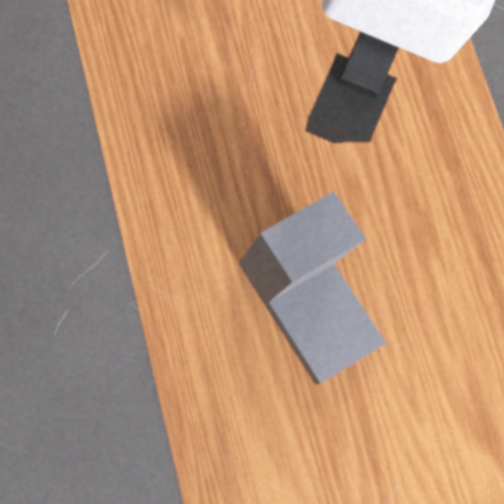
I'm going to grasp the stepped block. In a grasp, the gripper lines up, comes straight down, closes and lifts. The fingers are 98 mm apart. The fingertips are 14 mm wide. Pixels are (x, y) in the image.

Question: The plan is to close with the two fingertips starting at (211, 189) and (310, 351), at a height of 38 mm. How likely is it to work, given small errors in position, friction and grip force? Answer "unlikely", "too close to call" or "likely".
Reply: likely
